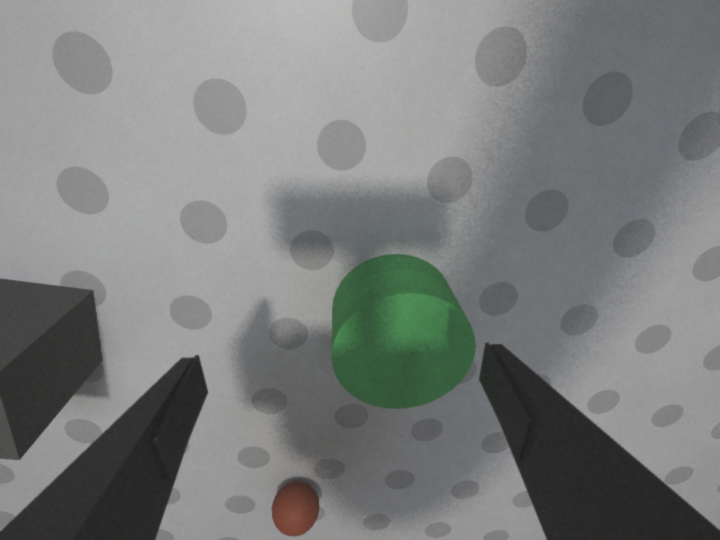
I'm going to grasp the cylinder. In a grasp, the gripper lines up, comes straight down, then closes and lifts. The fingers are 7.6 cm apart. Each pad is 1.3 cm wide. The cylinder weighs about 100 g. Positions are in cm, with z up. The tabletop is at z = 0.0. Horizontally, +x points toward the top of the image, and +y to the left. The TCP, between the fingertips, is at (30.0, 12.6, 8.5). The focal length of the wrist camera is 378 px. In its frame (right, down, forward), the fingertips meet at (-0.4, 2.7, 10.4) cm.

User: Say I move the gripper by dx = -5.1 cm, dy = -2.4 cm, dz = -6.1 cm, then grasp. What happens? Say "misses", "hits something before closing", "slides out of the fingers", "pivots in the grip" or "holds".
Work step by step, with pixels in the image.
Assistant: Open fingertips: (314, 365) and (471, 358)
Their height above the table: 2.4 cm
Way in: clear.
The fingers overlap it by 1.4 cm from their tips.
Width at the pads: 5.9 cm
Once gripped, the pads press on it about 15° from head-on.
Weight: about 100 g
Center of mass: (397, 330), 1.5 cm horizontally from the middle of where it's gripped
The pads can hold that.
Answer: holds
